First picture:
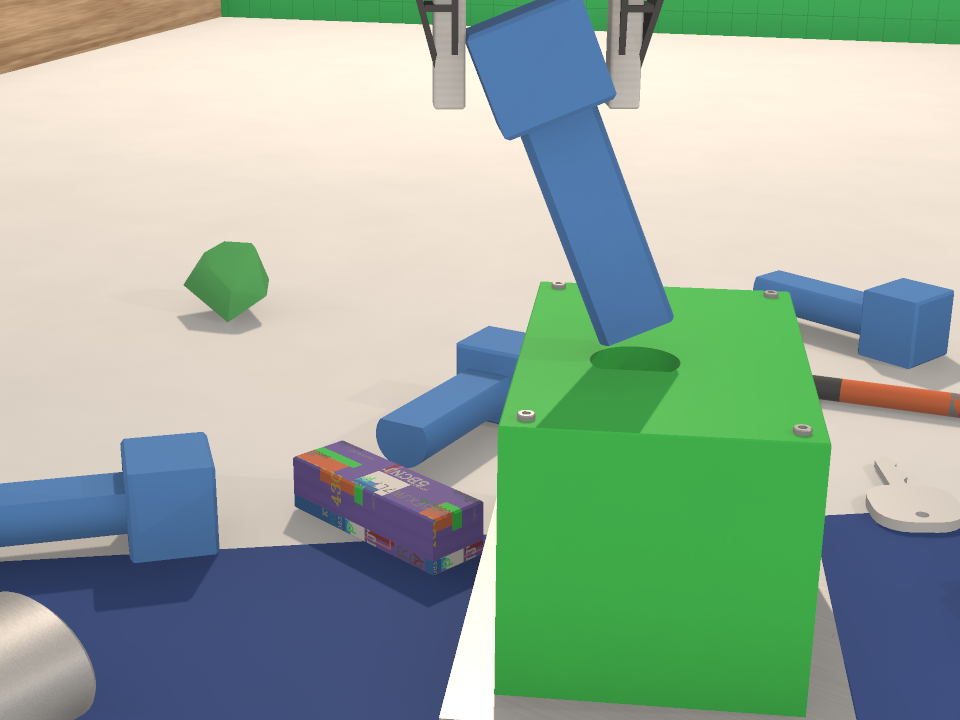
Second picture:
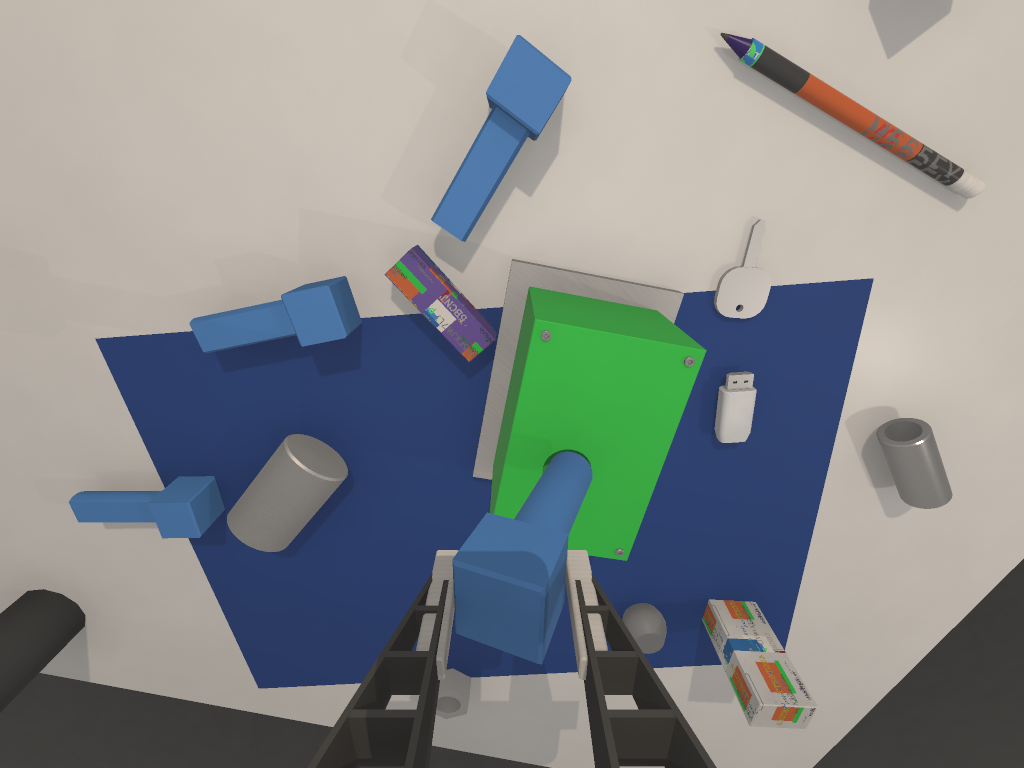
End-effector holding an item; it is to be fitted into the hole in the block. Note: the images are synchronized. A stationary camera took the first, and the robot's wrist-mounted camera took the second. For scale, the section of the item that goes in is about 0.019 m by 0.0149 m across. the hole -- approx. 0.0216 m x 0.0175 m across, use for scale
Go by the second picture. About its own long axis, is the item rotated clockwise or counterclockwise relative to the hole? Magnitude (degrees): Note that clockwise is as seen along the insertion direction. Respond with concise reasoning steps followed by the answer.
Across its tip, its midline runs from [549, 467] to [592, 476]
Matched to the hole, that would run from [550, 463] to [591, 479]
So it's rolled about 11° counterclockwise
So: Counterclockwise, 11°
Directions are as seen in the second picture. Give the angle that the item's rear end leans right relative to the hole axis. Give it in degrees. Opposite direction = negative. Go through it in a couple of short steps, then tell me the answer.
Tip at [570, 471]
50 mm back along its center line: [531, 545]
If it were straight, that would be at [589, 561]
The difference has a component of 53.5 px left
At about 3.07 px/mm, that's 53.5 / 3.07 = 17.4 mm
Its rear end leans asin(17.4 / 50) = 20° that way, so its tip points right
So: -20
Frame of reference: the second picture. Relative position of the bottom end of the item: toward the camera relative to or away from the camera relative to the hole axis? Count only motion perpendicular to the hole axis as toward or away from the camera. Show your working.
The second picture: tip at [570, 471], hole at [566, 470]
The first picture: tip at [636, 328], hole at [635, 360]
Let g be the gap along the axis, d the offset away from the second picture's camera, and s the offset to the right in the second picture
s ≈ 1.5 mm
In the second picture it looks 0.9 mm out along the axis: 0.57 g + 0.82 d - 0.01 s = 0.9
In the first picture it looks 7.8 mm out along the axis: 0.94 g - 0.3 d + 0.13 s = 7.8
Solving: g = 6.9 mm, d = -3.7 mm
So: Toward
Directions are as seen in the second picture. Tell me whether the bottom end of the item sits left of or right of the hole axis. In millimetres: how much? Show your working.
Tip at [570, 471], hole at [566, 470]
Gap along the axis ≈ 6.9 mm
Pushed straight in, it lands at [568, 462]
Its miss has a component of 3.4 px right
Scale that way ≈ 2.27 px/mm
Offset = 3.4 / 2.27 = 1.5 mm
So: Right, 1.5 mm
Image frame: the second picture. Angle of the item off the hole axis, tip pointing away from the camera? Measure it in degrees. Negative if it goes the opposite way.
8
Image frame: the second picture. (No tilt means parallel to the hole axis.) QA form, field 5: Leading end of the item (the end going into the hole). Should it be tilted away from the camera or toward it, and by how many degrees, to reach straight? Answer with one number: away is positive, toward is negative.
-8°
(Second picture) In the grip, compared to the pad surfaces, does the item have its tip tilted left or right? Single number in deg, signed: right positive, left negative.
22
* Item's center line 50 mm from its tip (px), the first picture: [563, 133]
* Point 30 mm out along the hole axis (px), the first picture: [640, 238]
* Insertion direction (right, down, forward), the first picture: [-0.01, 0.94, 0.33]
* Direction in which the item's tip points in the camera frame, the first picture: [0.36, 0.89, 0.27]
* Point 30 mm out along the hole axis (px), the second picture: [575, 515]
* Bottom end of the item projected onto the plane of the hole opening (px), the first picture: [634, 355]
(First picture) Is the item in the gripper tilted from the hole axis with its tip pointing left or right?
Right
